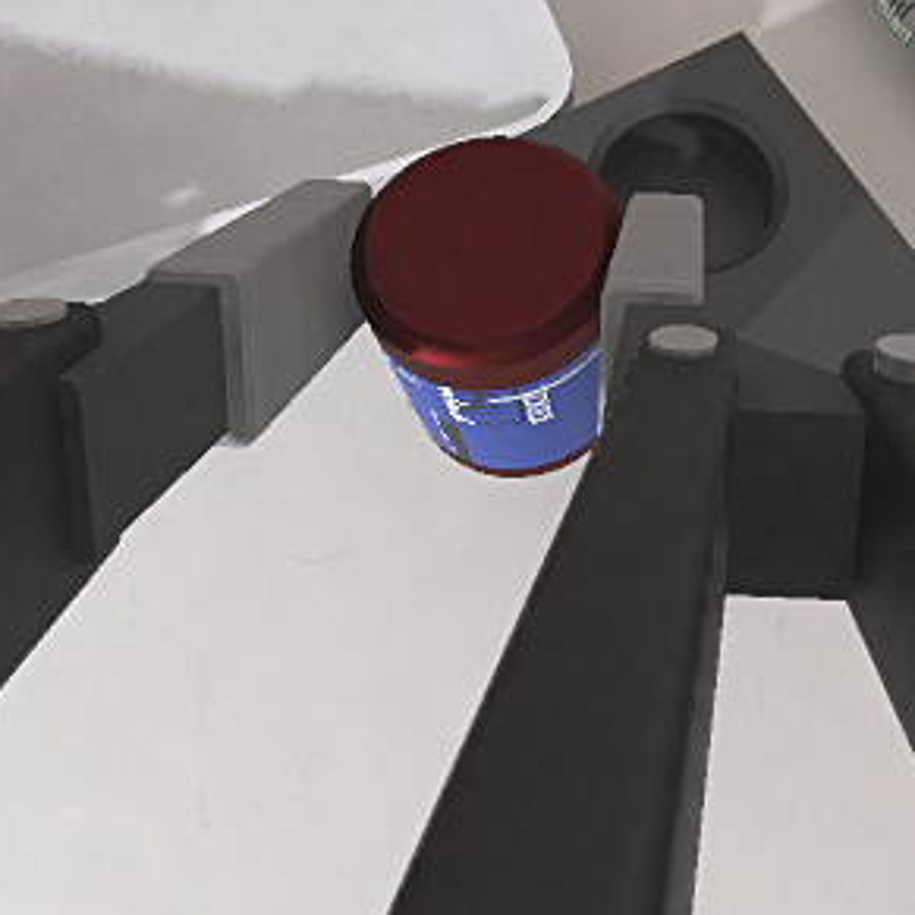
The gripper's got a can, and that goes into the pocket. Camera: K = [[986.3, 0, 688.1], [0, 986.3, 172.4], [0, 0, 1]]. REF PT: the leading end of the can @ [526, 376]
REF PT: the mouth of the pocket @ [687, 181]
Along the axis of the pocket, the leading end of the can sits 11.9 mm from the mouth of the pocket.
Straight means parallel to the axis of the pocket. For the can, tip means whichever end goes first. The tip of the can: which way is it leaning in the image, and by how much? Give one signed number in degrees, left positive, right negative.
-4°
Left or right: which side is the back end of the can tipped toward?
Left
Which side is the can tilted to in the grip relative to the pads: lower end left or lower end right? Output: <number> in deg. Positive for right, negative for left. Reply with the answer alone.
0
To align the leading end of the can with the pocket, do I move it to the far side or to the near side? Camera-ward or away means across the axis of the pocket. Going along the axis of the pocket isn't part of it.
far side
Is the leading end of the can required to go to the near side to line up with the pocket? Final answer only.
no
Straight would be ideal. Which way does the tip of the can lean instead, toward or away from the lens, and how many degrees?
Toward the lens, 6°
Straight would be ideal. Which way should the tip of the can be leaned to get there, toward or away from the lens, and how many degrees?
Away from the lens, 6°
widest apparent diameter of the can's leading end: 189 px
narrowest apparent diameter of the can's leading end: 168 px
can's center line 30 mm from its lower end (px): [495, 268]
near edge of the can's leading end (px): [516, 467]
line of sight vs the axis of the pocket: 29°
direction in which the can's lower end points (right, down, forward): [-0.02, 0.58, 0.82]
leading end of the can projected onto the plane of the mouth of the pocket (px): [530, 401]
